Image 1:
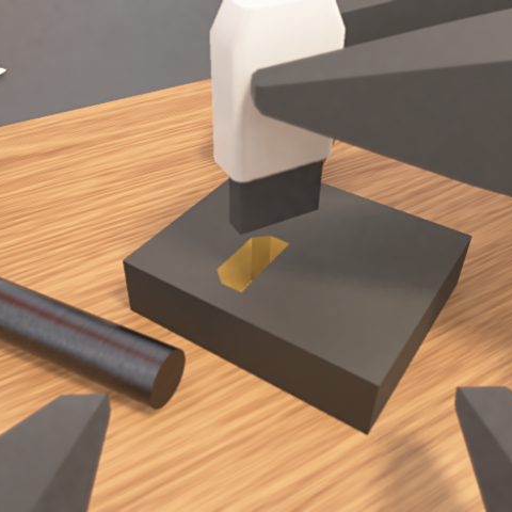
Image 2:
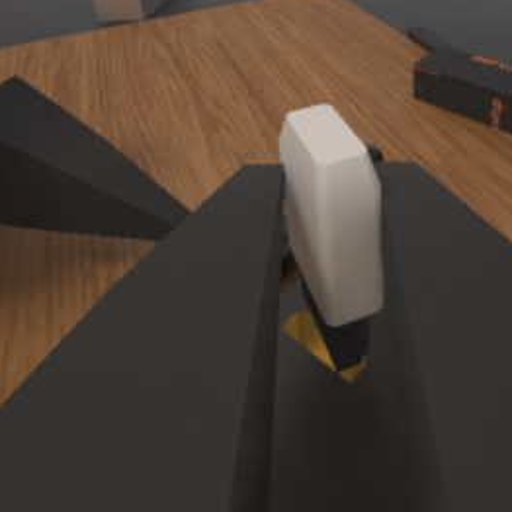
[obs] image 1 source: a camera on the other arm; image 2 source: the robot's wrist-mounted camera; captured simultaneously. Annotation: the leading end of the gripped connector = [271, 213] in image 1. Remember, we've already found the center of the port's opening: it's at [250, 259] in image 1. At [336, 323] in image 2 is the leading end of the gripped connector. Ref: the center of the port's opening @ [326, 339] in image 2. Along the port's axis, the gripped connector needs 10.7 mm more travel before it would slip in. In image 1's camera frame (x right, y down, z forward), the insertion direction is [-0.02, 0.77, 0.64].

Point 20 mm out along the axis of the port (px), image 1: [251, 184]
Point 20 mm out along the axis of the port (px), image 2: [321, 271]
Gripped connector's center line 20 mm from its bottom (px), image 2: [331, 248]
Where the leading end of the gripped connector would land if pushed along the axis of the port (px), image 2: [339, 360]
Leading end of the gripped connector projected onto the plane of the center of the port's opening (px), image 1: [269, 250]
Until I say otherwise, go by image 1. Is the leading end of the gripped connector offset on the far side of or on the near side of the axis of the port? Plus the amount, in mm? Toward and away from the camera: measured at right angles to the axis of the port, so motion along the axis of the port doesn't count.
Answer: Far side, 3.3 mm
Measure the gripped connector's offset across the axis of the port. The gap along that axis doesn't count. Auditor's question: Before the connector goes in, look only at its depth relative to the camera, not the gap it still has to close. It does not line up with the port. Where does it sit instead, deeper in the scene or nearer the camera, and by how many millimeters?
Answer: Deeper in the scene, 3.3 mm
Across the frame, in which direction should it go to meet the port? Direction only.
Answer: left
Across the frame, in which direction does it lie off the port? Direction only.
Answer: right
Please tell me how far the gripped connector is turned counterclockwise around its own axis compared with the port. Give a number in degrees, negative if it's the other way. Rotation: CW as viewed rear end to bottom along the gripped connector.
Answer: -28
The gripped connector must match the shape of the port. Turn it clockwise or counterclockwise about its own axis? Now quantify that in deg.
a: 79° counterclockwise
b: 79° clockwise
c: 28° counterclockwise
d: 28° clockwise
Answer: c
